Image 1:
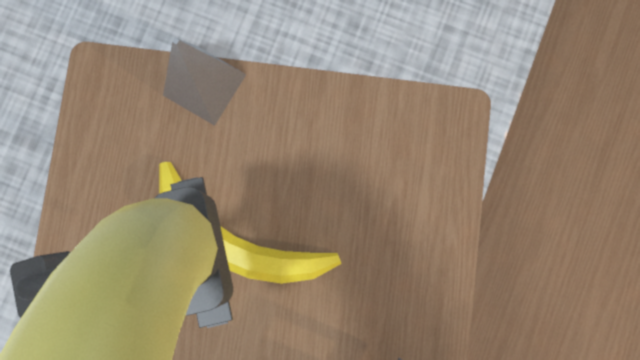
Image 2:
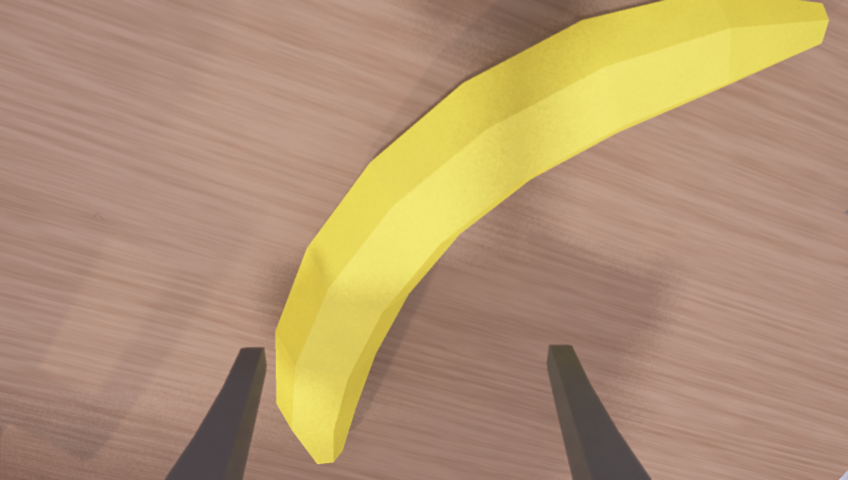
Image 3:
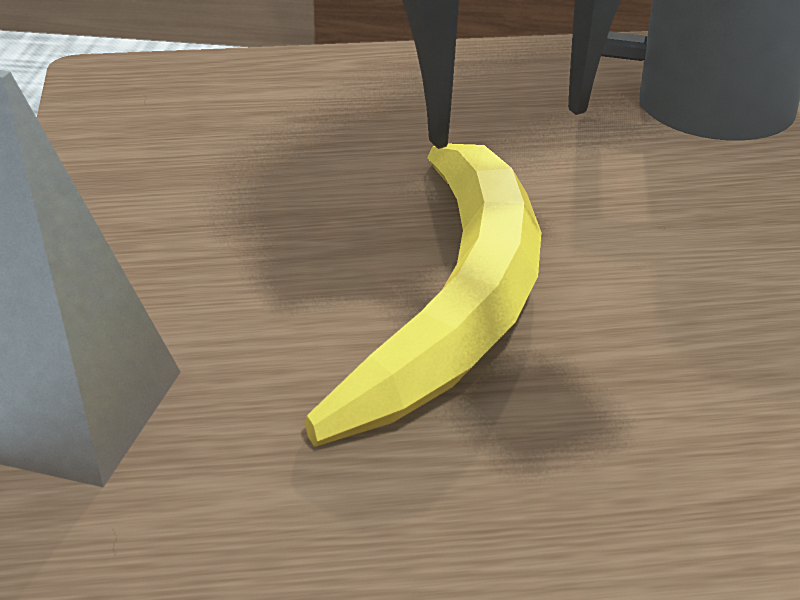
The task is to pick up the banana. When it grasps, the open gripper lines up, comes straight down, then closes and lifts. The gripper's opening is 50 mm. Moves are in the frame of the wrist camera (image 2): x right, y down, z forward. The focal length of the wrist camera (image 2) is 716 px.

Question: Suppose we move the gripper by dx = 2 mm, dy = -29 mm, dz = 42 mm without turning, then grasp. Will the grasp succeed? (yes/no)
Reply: no
